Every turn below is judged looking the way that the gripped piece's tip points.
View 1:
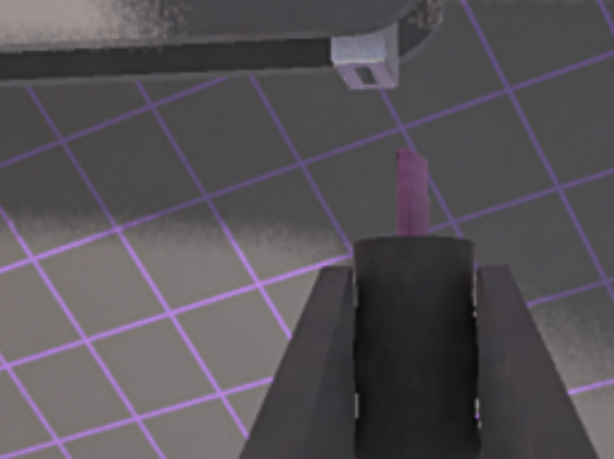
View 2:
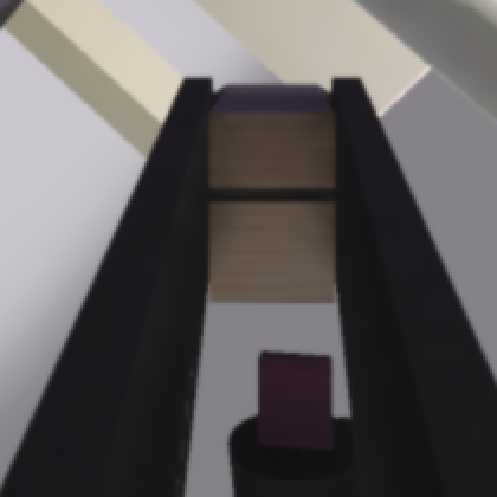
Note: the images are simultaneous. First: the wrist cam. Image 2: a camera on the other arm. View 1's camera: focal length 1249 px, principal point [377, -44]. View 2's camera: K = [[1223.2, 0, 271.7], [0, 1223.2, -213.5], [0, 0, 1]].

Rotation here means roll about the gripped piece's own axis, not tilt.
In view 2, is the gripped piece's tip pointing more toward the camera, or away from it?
Toward

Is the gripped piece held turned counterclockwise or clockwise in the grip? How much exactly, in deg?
Counterclockwise, 15°

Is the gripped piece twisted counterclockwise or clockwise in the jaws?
Counterclockwise
